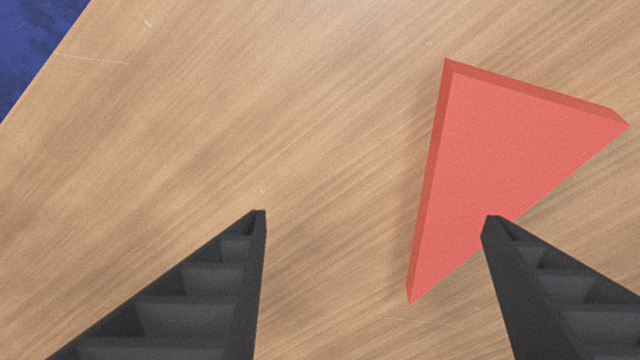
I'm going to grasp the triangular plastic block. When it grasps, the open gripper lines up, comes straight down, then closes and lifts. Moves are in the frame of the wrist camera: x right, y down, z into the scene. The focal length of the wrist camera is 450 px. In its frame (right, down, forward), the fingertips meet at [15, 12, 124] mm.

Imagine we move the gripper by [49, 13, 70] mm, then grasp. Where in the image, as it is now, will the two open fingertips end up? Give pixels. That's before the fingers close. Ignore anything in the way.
[398, 236] and [536, 239]

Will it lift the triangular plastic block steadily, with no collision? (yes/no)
no

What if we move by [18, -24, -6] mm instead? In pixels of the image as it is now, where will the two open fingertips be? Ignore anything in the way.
[334, 130] and [561, 135]

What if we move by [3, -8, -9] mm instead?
[275, 194] and [509, 199]

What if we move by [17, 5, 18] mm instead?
[327, 232] and [517, 236]
